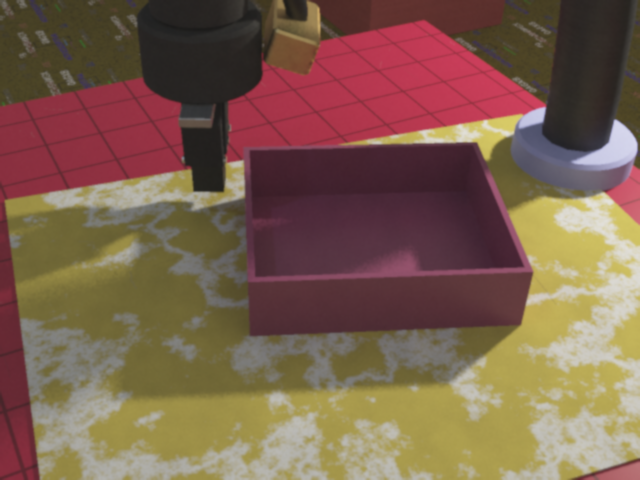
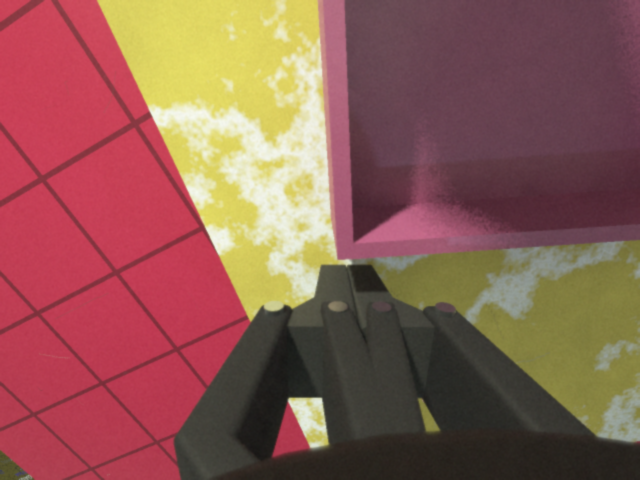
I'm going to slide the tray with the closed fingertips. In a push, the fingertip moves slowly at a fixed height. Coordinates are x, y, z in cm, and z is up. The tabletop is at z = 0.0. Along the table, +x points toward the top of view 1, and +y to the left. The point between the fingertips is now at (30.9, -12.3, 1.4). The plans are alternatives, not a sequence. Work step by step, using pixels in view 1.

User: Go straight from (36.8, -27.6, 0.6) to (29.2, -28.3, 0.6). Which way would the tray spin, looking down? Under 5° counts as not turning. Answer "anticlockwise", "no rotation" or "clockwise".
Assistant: Center of mass: (372, 239)
Path: (424, 153) to (445, 214)
Looking along the push, its line passes 5.5 cm left of the center of mass.
Pushing on the left turns it clockwise.
Answer: clockwise

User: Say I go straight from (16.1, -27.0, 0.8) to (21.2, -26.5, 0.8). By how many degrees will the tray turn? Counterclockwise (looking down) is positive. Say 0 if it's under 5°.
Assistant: Center of mass: (372, 239)
Path: (448, 349) to (431, 289)
Looking along the push, its line passes 3.0 cm right of the center of mass.
Pushing on the right turns it counterclockwise.
Answer: 11

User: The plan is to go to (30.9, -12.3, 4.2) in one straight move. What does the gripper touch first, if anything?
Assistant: Path of the gripper's tip: (209, 184) to (207, 149)
Height above the table: 1.4 cm to 4.2 cm
Nothing is in the way.
Answer: Nothing

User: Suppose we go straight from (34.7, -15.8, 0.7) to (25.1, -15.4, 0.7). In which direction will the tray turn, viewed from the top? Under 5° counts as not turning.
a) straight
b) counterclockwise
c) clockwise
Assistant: Center of mass: (372, 239)
Path: (263, 163) to (250, 246)
Looking along the push, its line passes 7.7 cm right of the center of mass.
Pushing on the right turns it counterclockwise.
Answer: b

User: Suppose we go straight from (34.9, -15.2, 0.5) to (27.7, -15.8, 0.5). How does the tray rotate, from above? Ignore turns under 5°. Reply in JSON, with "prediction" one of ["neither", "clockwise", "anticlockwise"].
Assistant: Center of mass: (372, 239)
Path: (255, 164) to (259, 224)
Looking along the push, its line passes 7.1 cm right of the center of mass.
Pushing on the right turns it counterclockwise.
Answer: {"prediction": "anticlockwise"}
